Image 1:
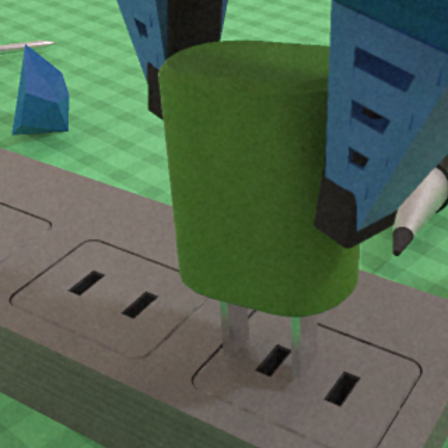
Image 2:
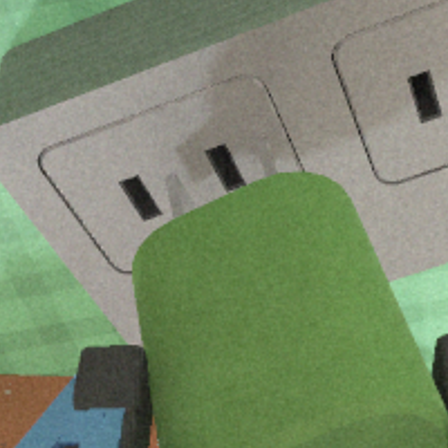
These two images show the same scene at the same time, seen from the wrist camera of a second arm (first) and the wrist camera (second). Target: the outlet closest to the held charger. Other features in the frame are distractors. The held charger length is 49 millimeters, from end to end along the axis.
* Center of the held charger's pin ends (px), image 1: [269, 357]
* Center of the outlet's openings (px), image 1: [307, 374]
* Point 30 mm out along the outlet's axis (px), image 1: [324, 221]
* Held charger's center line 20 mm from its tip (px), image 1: [266, 252]
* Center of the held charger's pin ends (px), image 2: [221, 168]
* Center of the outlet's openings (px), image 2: [183, 183]
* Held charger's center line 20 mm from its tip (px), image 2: [253, 273]
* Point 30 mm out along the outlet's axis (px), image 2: [189, 352]
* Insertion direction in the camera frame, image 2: [-0.12, -0.68, 0.72]
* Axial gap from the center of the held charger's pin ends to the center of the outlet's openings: 2 mm
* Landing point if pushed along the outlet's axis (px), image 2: [221, 159]
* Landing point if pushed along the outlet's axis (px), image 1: [269, 365]
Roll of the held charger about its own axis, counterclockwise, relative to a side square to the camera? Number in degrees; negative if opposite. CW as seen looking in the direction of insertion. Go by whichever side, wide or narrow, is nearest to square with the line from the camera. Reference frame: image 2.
+11
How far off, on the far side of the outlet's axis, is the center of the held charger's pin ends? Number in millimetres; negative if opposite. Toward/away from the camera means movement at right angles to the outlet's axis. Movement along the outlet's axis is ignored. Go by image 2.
-4
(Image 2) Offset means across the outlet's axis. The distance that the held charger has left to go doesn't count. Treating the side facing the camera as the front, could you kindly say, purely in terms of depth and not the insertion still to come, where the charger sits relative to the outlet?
In front of it
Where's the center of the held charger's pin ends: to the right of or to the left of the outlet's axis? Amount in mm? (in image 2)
Right, 5 mm
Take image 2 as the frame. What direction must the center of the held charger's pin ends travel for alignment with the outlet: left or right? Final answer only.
Left
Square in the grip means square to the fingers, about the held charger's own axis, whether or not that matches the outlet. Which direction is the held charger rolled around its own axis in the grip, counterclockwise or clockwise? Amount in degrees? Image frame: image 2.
Counterclockwise, 20 degrees
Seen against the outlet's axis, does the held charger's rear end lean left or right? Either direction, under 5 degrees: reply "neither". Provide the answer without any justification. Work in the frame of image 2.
Right
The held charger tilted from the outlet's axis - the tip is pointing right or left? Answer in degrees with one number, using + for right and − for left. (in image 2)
-7
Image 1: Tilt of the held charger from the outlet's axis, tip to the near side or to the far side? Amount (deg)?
Near side, 6 degrees
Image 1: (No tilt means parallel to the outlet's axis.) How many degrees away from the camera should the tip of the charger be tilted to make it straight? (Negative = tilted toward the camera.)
6°
